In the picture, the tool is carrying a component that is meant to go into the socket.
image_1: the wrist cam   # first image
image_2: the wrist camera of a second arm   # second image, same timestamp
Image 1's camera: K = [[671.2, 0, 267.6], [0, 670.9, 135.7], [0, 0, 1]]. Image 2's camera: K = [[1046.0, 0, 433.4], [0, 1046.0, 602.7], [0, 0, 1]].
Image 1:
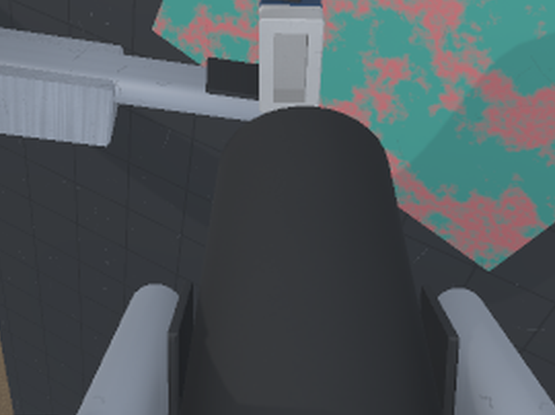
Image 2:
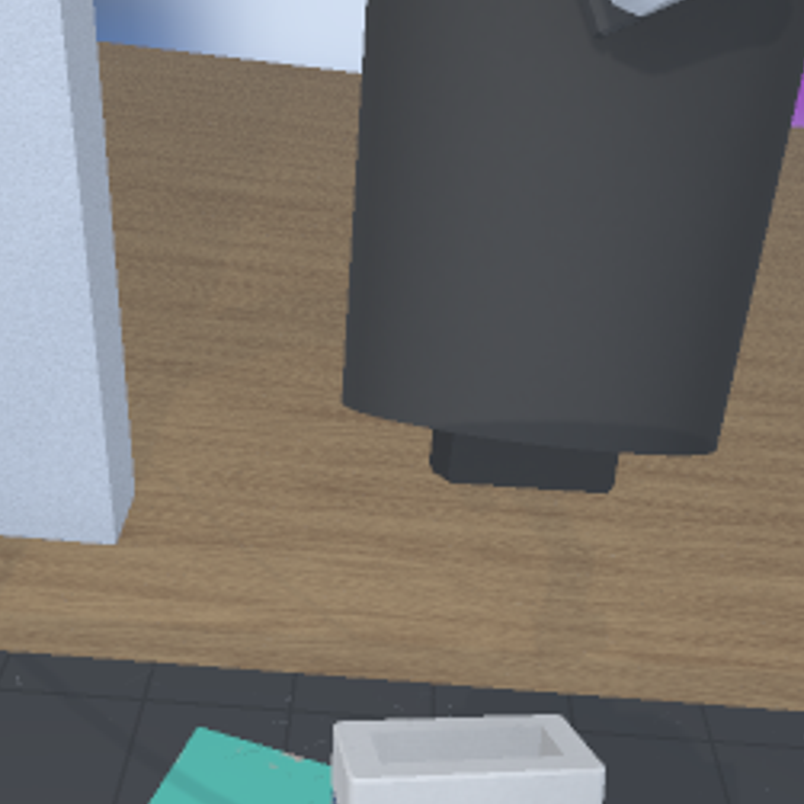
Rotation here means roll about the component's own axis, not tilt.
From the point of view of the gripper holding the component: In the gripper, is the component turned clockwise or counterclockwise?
counterclockwise
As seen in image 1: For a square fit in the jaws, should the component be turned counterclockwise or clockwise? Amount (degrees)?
5.8° clockwise
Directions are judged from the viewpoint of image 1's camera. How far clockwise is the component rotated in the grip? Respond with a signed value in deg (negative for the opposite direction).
-5.8
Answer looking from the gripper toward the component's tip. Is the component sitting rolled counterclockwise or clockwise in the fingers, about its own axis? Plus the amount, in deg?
5.8° counterclockwise
